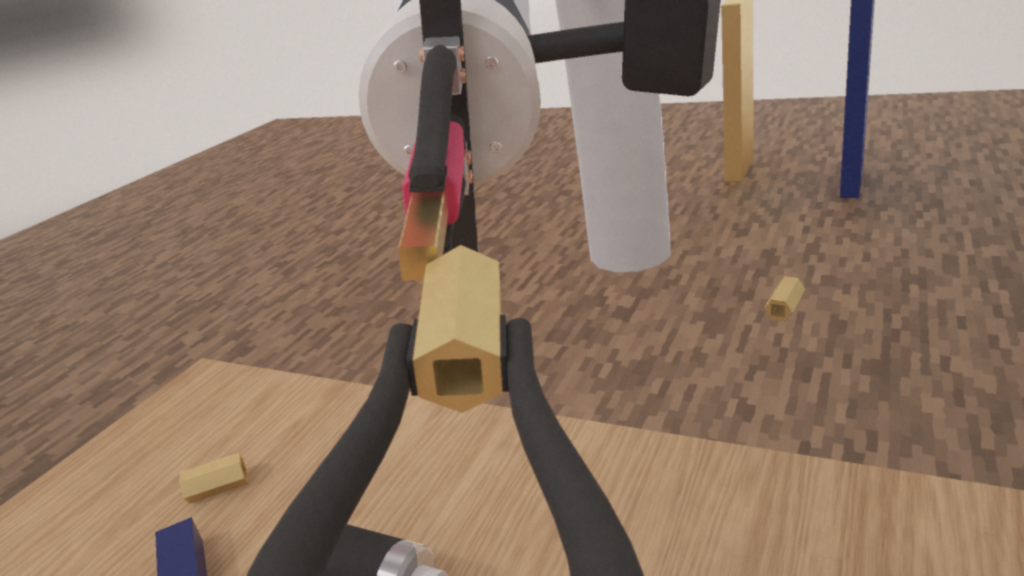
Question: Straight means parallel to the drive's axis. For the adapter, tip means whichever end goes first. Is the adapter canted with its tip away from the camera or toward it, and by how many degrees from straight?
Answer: Tip toward the camera, 3.7°

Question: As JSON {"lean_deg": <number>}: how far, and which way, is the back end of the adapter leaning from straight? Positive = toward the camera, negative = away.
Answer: {"lean_deg": -3.7}

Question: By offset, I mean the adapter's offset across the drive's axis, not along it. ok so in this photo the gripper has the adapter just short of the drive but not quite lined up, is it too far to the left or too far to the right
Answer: too far to the right

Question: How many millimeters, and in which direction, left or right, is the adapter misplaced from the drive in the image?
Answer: 11.5 mm, right

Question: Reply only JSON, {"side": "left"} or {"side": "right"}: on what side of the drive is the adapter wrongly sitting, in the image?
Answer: {"side": "right"}

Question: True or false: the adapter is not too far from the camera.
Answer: False

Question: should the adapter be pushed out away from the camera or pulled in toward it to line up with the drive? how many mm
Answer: pulled in toward the camera, 2.2 mm

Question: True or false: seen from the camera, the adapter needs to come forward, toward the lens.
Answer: True
